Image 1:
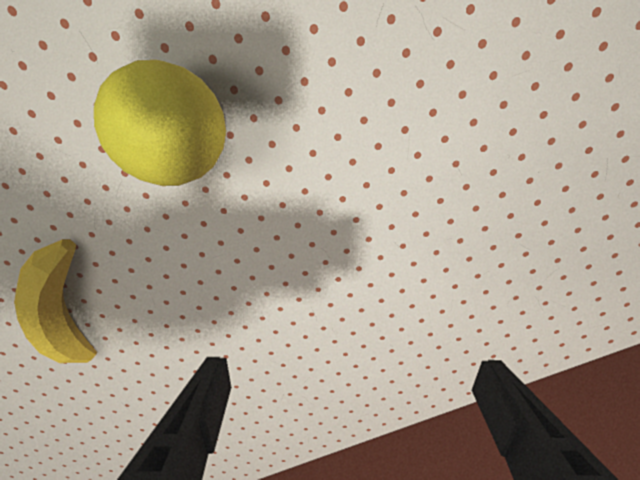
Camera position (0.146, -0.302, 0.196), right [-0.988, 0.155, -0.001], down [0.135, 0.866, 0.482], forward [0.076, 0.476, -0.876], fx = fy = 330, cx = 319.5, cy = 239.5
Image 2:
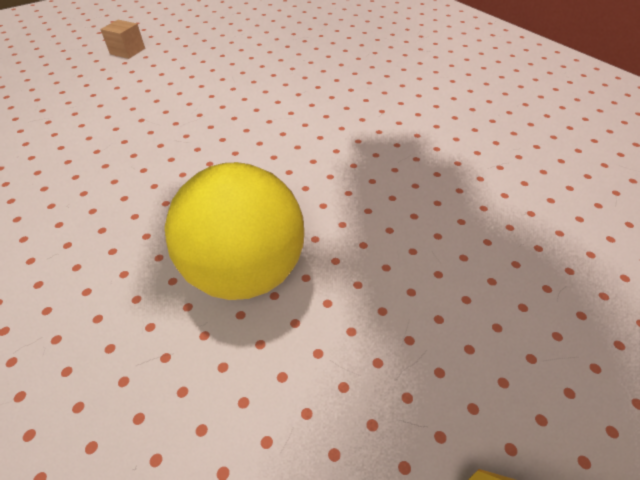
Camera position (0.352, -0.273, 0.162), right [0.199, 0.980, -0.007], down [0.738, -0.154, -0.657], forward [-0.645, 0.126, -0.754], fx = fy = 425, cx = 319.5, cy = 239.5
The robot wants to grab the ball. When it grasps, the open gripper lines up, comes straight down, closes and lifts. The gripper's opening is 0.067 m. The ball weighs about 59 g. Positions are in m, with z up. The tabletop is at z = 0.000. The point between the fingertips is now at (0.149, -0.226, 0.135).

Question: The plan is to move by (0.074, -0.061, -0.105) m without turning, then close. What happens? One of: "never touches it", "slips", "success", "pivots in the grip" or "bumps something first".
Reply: success

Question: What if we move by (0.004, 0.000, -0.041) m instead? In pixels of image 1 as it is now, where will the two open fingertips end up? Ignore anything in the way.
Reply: (245, 283) and (421, 286)
